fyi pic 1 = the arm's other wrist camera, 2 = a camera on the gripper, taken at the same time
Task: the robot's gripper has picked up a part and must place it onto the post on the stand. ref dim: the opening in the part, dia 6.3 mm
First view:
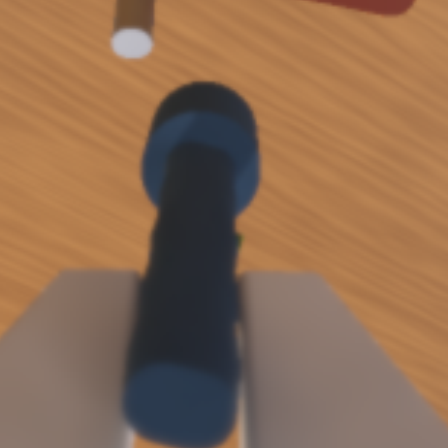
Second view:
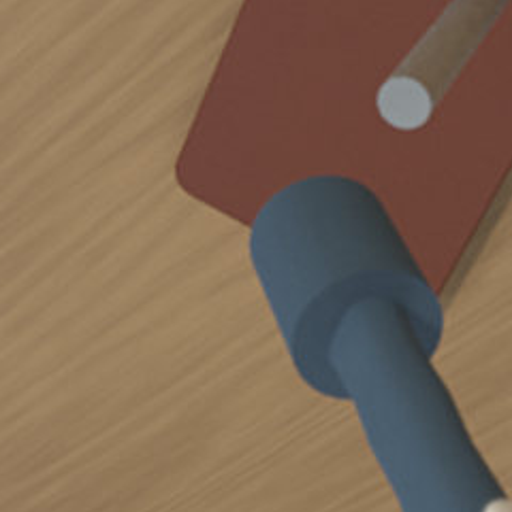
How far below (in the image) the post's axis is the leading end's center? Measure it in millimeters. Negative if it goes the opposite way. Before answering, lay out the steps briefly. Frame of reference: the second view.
Leading end at (318, 236), post at (404, 103)
Gap along the axis ≈ 14.9 mm
Pushed straight on, it lands at (359, 181)
Its miss has a component of 81.6 px toward the bottom of the picture
Scale that way ≈ 8.24 px/mm
Offset = 81.6 / 8.24 = 9.9 mm
=> 9.9
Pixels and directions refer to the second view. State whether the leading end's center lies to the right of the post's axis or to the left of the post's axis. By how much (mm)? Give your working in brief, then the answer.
Leading end at (318, 236), post at (404, 103)
Gap along the axis ≈ 14.9 mm
Pushed straight on, it lands at (359, 181)
Its miss has a component of 48.2 px to the left
Scale that way ≈ 8.6 px/mm
Offset = 48.2 / 8.6 = 5.6 mm
=> 5.6 mm left
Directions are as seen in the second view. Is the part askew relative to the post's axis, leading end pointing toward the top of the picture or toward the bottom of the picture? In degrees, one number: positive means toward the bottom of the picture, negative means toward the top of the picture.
-6
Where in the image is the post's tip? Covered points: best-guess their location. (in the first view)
(131, 43)
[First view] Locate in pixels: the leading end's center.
(204, 132)
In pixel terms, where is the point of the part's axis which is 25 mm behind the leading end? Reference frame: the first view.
(199, 183)
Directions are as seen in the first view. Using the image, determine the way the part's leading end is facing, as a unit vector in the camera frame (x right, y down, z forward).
[0.03, -0.14, 0.99]
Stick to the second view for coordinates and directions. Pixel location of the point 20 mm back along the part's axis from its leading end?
(371, 341)
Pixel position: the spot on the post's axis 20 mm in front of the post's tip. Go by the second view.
(350, 173)
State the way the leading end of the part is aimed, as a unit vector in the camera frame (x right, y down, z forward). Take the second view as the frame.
[-0.35, -0.52, 0.78]
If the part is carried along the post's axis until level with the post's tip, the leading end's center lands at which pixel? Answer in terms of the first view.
(205, 60)
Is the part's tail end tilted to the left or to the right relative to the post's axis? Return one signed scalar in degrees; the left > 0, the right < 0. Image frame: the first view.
2
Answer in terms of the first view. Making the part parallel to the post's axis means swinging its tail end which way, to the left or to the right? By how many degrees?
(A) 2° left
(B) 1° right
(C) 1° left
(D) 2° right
D
